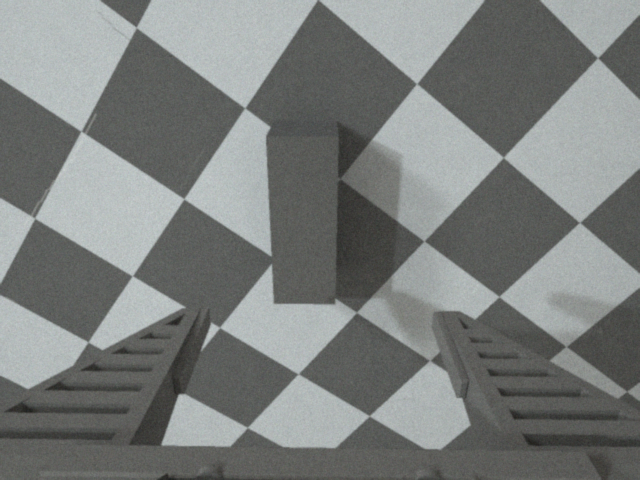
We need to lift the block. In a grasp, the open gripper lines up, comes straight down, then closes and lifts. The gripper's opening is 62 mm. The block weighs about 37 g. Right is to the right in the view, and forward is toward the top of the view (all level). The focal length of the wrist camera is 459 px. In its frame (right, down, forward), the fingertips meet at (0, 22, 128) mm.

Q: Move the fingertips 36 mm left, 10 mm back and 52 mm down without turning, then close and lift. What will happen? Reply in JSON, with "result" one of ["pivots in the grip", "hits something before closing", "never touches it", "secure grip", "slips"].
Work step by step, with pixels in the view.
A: Open fingertips: (151, 261) and (308, 263)
Their height above the table: 17 mm
Way in: a finger hits the block at (308, 269).
Answer: {"result": "hits something before closing"}
